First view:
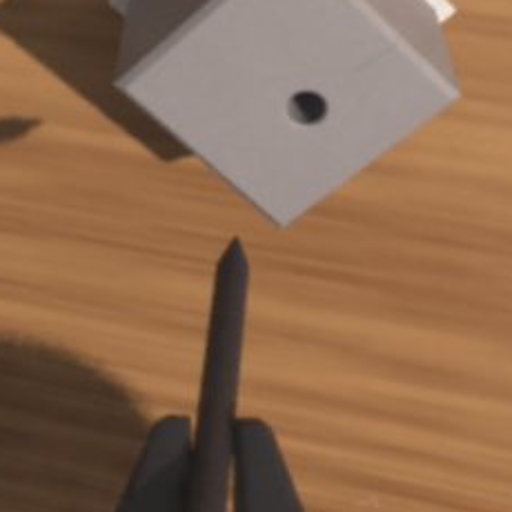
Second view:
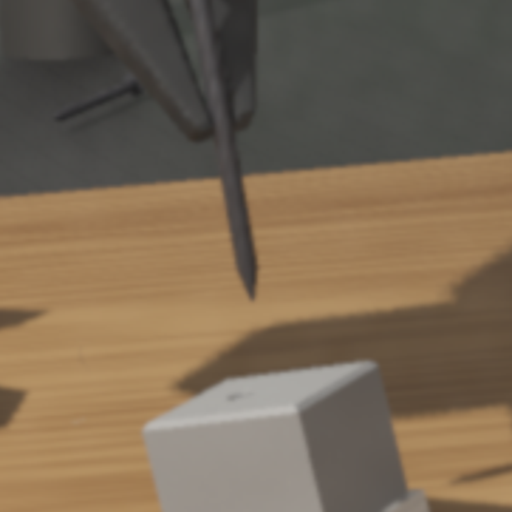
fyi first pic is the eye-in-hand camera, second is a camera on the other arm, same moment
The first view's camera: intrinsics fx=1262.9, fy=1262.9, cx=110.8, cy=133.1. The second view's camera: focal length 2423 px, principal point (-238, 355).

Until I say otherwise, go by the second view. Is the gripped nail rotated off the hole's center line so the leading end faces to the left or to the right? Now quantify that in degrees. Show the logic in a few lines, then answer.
Leading end at (253, 301)
30 mm back along its center line: (213, 72)
If it were straight, that would be at (197, 76)
The difference has a component of 15.9 px to the right
At about 7.94 px/mm, that's 15.9 / 7.94 = 2.0 mm
Its tail end leans asin(2.0 / 30) = 4° that way, so its leading end points to the left
Final answer: Left, 4 degrees
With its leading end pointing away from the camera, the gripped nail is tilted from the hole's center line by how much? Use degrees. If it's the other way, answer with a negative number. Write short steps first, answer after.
If it were straight, the gripped nail would be seen about 82° from end-on
It's seen about 83° from end-on
Its tail end leans 83 - 82 = 1° further from the camera, so its leading end points nearer to the camera
Final answer: -1
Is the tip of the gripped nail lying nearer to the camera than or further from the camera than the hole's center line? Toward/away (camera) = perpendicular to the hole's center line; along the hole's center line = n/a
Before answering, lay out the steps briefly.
The second view: leading end at (253, 301), hole at (241, 394)
The first view: leading end at (236, 237), hole at (305, 109)
Let g be the gap along the axis, d the offset away from the second view's camera, and s the offset to the right in the second view
s ≈ 4.2 mm
In the second view it looks 11.3 mm out along the axis: 0.98 g + 0.18 d = 11.3
In the first view it looks 10.6 mm out along the axis: 0.52 g + 0.8 d - 0.31 s = 10.6
Solving: g = 10.0 mm, d = 8.4 mm
Final answer: Further
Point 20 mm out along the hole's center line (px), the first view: (318, 242)
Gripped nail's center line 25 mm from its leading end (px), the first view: (212, 447)
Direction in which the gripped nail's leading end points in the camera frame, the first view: [0.15, -0.52, 0.84]
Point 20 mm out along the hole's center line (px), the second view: (203, 242)
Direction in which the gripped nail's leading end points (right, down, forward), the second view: [0.19, 0.97, 0.11]
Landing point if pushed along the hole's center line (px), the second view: (271, 375)
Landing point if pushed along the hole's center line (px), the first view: (236, 174)
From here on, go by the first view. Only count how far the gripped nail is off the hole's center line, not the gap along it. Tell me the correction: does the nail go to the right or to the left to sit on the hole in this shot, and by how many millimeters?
To the right, 6.7 millimeters
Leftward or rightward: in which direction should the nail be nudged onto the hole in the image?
Rightward
